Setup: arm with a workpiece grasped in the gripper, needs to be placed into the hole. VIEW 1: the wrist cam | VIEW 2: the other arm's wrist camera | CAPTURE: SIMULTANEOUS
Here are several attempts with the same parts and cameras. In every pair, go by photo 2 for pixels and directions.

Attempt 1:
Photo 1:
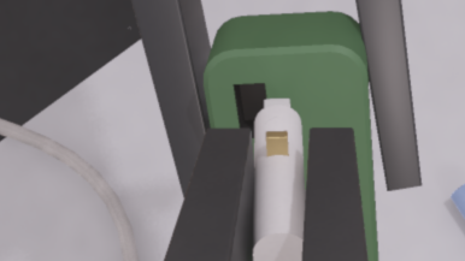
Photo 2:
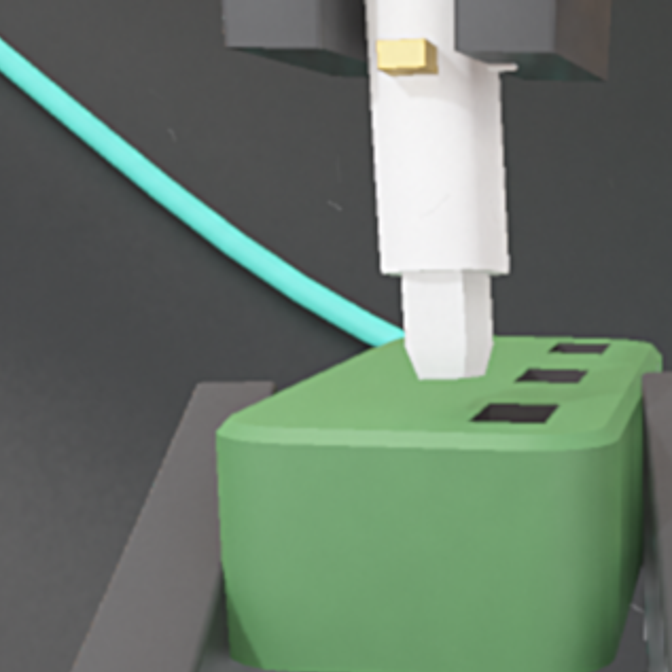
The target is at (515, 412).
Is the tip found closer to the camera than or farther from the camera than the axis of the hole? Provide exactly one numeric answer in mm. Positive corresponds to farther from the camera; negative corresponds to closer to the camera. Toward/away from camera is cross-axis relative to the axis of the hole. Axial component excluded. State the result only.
0.7

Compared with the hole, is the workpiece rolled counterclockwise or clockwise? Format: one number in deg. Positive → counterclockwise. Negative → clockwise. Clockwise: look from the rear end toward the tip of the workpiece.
-3

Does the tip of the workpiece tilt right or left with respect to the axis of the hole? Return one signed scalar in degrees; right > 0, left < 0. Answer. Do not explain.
2

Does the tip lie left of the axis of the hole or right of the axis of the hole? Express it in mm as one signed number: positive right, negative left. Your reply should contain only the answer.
-4.3

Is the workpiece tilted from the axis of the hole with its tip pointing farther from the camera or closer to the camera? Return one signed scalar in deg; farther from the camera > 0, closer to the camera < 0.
-6

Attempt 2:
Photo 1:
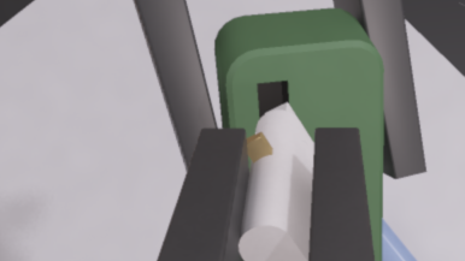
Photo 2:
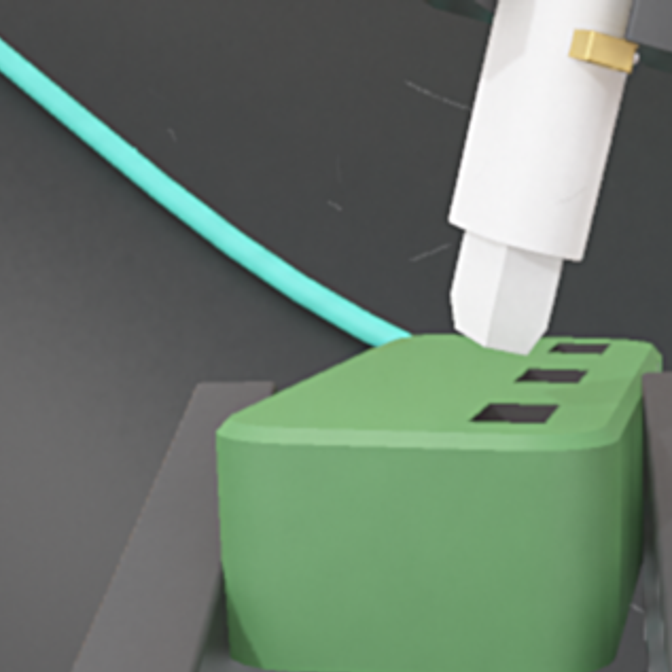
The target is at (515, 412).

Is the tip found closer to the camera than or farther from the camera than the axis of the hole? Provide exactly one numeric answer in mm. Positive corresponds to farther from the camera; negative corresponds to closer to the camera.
0.7

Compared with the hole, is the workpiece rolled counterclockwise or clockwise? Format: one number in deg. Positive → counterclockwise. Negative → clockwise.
27

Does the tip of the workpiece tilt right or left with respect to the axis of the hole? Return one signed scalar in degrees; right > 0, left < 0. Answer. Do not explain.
-13

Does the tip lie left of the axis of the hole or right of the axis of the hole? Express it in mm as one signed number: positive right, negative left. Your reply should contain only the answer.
-1.7

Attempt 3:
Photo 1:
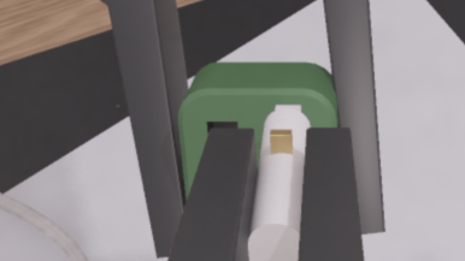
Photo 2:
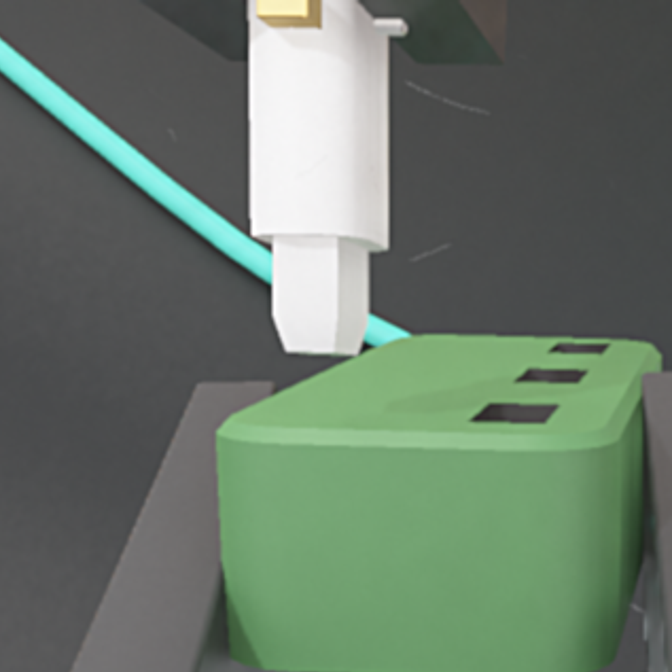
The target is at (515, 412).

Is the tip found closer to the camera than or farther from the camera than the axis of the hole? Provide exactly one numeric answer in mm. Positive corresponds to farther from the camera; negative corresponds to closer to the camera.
-3.9

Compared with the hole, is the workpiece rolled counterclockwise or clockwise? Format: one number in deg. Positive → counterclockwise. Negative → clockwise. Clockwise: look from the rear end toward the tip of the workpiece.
0

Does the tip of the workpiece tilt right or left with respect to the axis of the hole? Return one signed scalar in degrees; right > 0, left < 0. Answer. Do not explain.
-1

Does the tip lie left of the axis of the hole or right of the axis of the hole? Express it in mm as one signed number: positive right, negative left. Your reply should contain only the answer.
-12.7

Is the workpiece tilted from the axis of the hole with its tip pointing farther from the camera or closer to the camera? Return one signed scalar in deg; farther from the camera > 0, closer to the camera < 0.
-8

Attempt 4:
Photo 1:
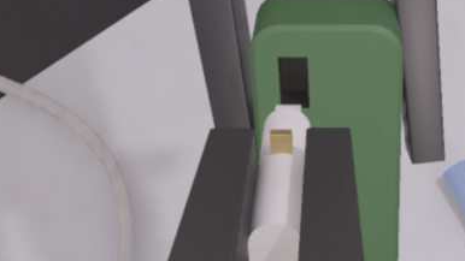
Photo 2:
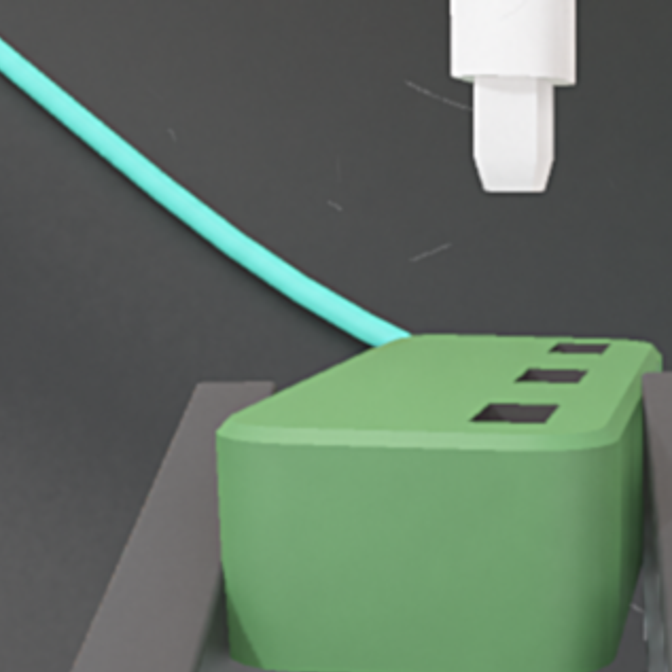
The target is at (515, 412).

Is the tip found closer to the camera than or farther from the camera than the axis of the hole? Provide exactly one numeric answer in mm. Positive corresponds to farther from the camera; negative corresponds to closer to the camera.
0.0

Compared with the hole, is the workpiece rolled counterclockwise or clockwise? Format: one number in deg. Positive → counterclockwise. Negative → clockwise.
0

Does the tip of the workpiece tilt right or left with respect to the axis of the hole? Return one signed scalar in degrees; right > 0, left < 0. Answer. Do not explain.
0

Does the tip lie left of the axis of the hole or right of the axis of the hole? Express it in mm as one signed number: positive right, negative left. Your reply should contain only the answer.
0.0

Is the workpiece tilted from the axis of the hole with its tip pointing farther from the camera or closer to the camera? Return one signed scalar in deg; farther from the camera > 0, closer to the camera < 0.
0

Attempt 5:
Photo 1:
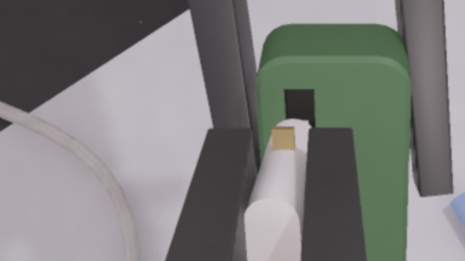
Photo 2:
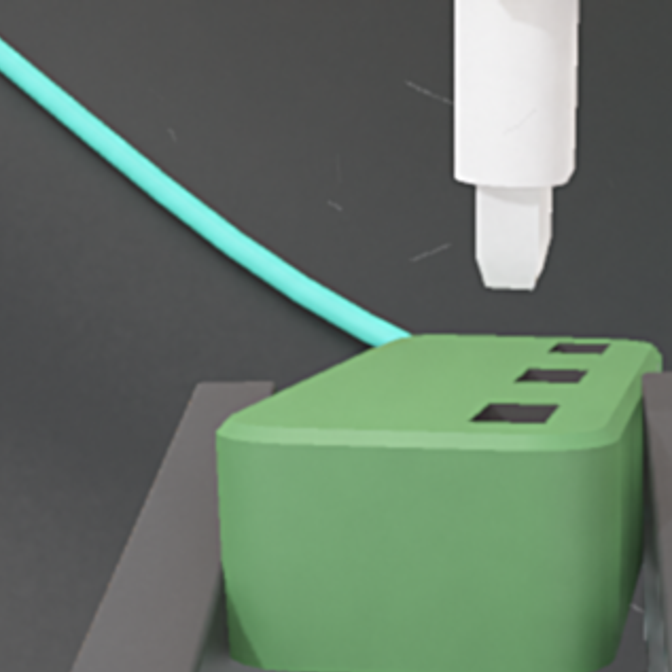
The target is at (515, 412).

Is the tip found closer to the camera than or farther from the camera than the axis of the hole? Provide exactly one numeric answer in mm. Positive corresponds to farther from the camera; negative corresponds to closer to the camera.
0.4

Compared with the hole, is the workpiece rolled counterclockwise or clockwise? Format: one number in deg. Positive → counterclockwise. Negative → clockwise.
2

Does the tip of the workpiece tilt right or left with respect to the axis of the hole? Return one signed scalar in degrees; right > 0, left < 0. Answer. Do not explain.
-1

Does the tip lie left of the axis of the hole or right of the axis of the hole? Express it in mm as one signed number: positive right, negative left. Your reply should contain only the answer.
-0.1

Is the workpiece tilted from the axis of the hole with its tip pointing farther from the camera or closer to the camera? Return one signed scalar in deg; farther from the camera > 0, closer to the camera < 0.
8

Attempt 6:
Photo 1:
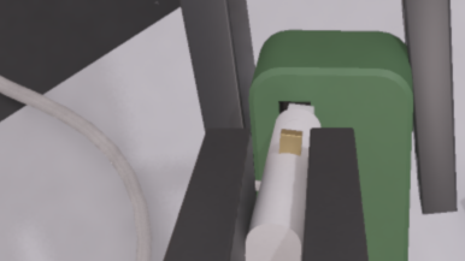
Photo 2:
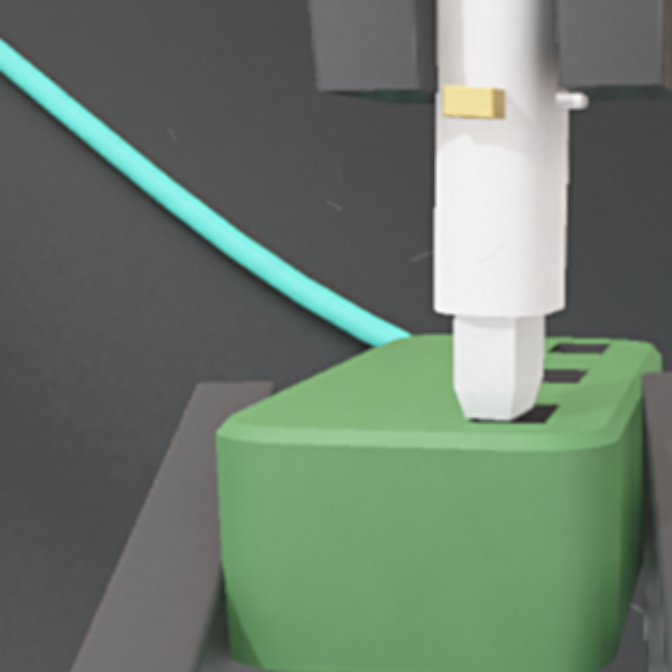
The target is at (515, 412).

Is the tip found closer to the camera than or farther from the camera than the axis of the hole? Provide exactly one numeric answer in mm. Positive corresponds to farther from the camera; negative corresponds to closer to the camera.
-1.0

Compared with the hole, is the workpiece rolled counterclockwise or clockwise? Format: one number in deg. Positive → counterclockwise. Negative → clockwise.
-6

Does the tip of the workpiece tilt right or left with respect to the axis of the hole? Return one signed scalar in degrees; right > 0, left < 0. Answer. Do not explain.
-1

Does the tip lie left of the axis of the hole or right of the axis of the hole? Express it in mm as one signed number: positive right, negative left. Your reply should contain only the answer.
-1.1

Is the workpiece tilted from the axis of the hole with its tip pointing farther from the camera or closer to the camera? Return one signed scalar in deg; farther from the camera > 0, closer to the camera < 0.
0
